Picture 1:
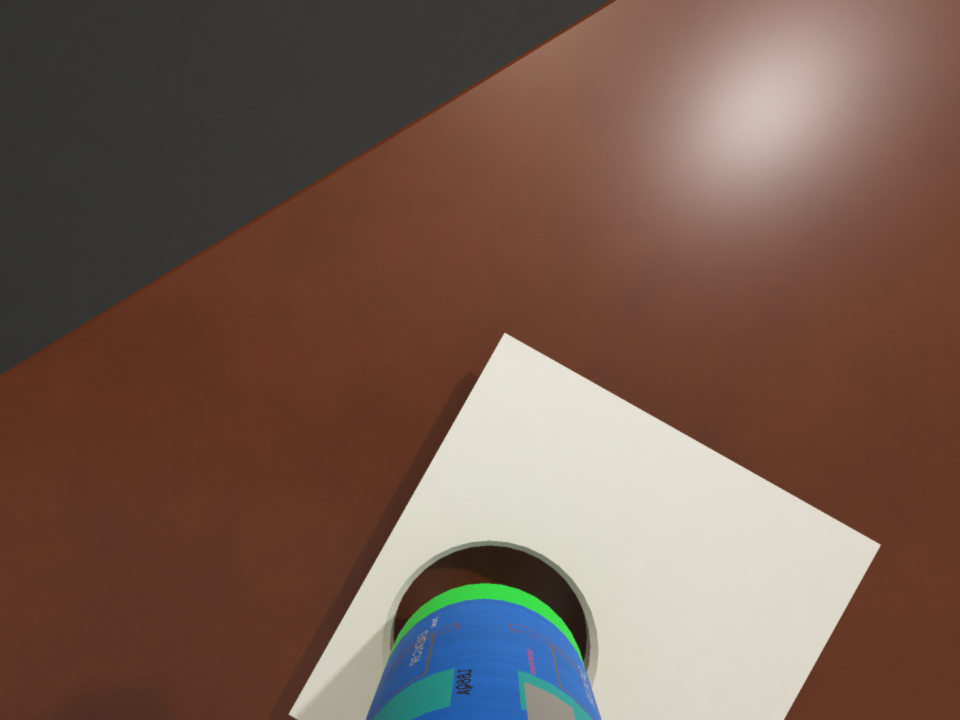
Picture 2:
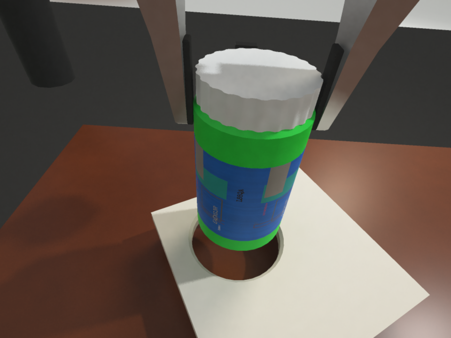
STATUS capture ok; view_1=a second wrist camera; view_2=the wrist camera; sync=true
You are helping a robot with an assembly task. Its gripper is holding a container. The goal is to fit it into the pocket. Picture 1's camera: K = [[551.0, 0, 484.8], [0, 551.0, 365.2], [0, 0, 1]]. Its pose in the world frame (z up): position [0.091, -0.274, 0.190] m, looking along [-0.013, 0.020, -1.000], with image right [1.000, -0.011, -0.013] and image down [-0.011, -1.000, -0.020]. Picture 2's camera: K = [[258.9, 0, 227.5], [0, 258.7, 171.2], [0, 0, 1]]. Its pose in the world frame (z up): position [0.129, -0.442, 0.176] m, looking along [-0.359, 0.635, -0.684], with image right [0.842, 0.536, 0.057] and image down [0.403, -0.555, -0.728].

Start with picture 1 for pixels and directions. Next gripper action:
It's lined up and straight, so guide it straight in.
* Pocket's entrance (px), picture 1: [489, 649]
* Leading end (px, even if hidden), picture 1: [485, 679]
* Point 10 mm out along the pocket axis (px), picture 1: [489, 667]
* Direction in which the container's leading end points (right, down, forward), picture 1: [0.01, 0.02, 1.00]
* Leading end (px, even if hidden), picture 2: [238, 215]
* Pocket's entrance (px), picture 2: [236, 235]
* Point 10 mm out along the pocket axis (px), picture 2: [237, 226]
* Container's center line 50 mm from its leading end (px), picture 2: [247, 152]
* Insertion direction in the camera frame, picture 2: [-0.06, 0.73, 0.68]
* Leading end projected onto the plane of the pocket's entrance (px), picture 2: [236, 232]
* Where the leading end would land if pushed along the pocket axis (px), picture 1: [486, 644]
